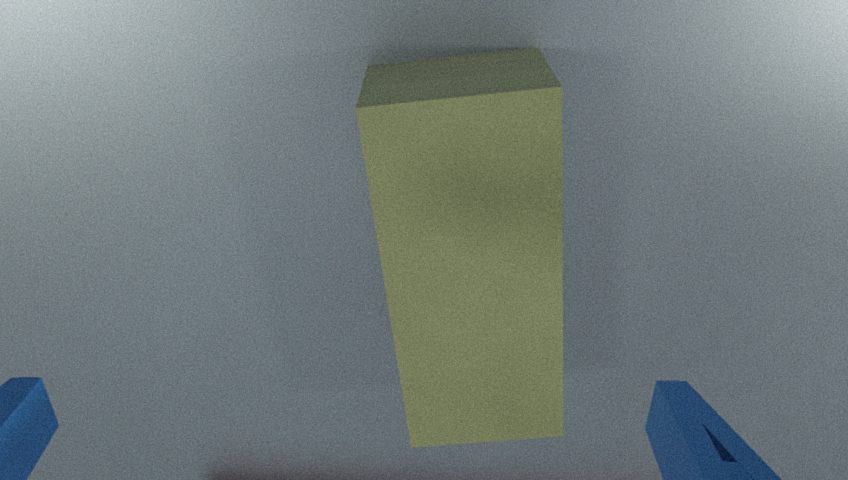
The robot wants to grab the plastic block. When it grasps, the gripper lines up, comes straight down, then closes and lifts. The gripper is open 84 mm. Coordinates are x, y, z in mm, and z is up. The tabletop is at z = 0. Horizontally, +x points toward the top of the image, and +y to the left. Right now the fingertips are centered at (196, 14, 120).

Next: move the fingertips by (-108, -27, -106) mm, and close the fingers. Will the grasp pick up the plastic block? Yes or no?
No
